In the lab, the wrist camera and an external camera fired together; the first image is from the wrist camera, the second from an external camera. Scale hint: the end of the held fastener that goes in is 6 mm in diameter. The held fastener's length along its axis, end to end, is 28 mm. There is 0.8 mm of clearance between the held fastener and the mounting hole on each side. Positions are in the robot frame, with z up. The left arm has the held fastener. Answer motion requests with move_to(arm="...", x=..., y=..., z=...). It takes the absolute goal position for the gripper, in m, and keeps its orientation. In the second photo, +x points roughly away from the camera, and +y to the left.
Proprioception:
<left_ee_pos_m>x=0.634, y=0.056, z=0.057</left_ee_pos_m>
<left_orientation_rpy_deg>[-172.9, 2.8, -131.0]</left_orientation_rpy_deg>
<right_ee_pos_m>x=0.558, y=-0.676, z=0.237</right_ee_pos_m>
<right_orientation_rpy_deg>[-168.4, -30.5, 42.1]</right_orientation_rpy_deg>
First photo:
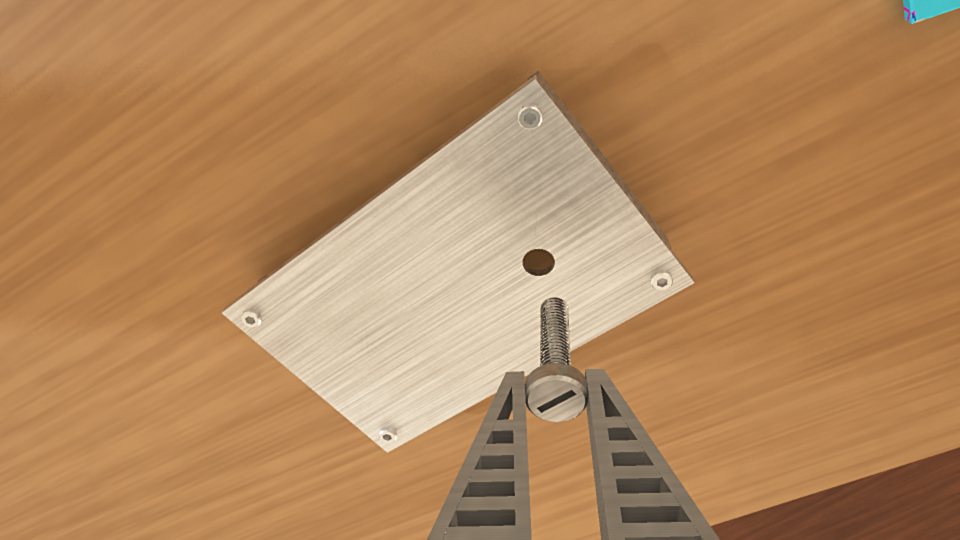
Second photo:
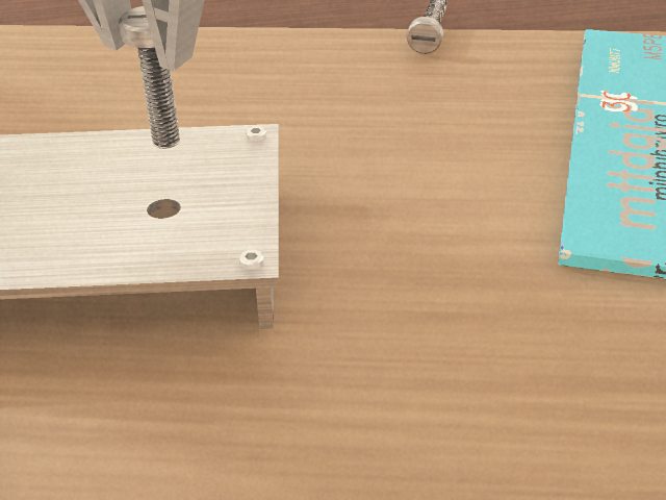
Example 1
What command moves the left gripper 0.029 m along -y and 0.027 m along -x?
move_to(arm="left", x=0.607, y=0.027, z=0.057)
